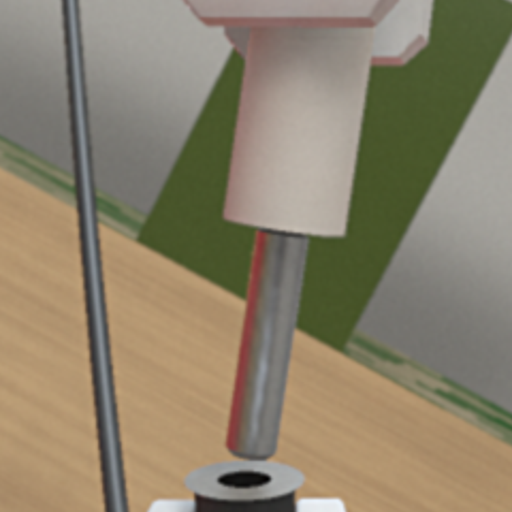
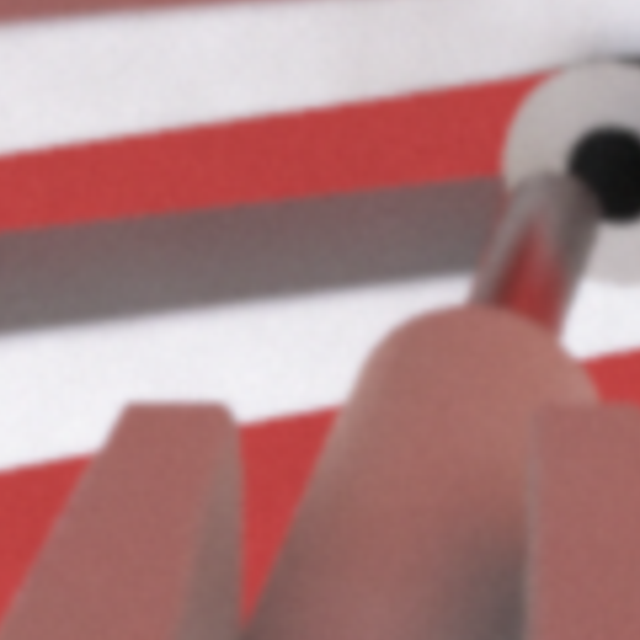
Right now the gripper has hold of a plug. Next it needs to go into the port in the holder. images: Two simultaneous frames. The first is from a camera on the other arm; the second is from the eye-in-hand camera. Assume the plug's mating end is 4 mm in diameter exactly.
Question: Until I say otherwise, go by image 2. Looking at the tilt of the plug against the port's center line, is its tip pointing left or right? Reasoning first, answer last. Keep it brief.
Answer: Tip at (554, 211)
30 mm back along its center line: (413, 588)
If it were straight, that would be at (287, 465)
The difference has a component of 119.9 px right
At about 28.26 px/mm, that's 119.9 / 28.26 = 4.2 mm
Its tail end leans asin(4.2 / 30) = 8° that way, so its tip points left
=> left
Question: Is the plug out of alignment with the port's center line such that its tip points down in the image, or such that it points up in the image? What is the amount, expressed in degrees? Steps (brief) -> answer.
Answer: Tip at (554, 211)
30 mm back along its center line: (413, 588)
If it were straight, that would be at (287, 465)
The difference has a component of 113.7 px down in the image
At about 28.25 px/mm, that's 113.7 / 28.25 = 4.0 mm
Its tail end leans asin(4.0 / 30) = 8° that way, so its tip points up in the image
=> 8° up
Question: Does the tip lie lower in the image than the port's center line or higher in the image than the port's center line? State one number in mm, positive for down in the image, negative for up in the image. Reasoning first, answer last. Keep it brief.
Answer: Tip at (554, 211), port at (615, 174)
Gap along the axis ≈ 2.5 mm
Pushed straight in, it lands at (573, 193)
Its miss has a component of 22.4 px down in the image
Scale that way ≈ 23.67 px/mm
Offset = 22.4 / 23.67 = 0.9 mm
=> 0.9
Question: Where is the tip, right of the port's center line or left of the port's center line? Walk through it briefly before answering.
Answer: Tip at (554, 211), port at (615, 174)
Gap along the axis ≈ 2.5 mm
Pushed straight in, it lands at (573, 193)
Its miss has a component of 42.5 px left
Scale that way ≈ 23.69 px/mm
Offset = 42.5 / 23.69 = 1.8 mm
=> left
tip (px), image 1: (249, 456)
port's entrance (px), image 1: (244, 479)
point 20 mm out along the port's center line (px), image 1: (238, 229)
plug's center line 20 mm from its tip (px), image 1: (287, 200)
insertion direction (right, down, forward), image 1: [0.02, 0.98, 0.19]
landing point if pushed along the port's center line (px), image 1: (250, 488)
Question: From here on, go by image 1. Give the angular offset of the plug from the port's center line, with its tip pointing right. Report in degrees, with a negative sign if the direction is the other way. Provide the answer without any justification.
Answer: -10
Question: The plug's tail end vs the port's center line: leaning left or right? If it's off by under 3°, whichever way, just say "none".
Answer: right
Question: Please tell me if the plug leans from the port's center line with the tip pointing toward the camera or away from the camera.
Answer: toward
